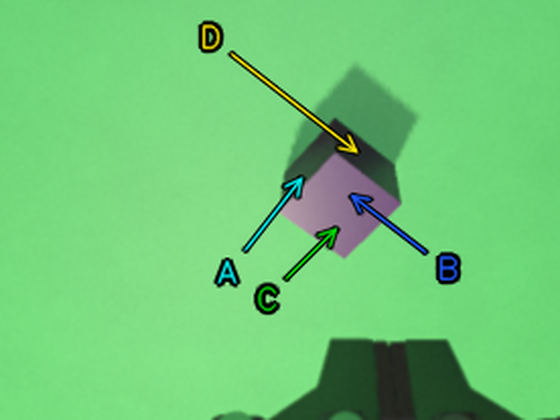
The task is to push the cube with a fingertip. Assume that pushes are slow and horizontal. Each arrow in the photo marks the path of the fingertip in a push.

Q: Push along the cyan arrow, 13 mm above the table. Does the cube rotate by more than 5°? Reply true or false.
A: true
